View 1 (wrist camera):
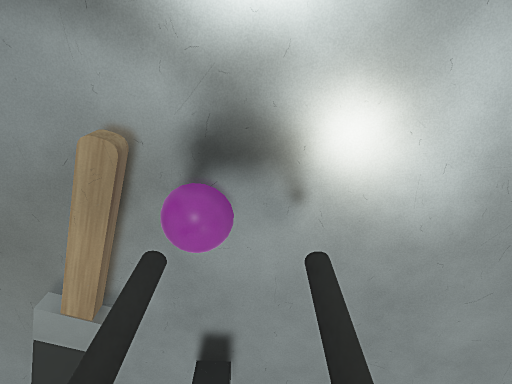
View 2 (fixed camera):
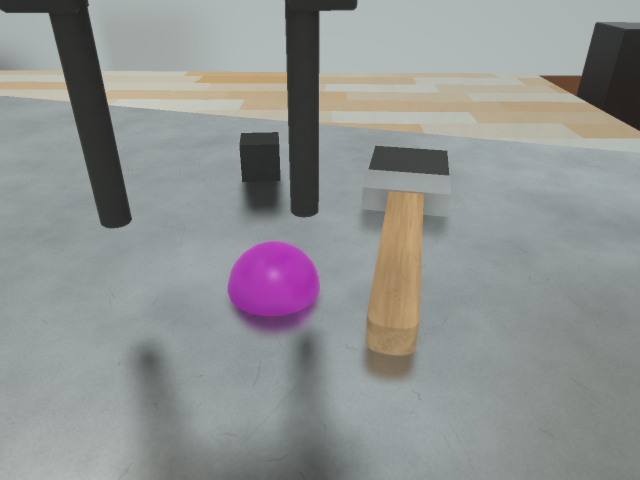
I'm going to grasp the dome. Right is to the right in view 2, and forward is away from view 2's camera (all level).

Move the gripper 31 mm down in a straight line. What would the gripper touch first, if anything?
The dome
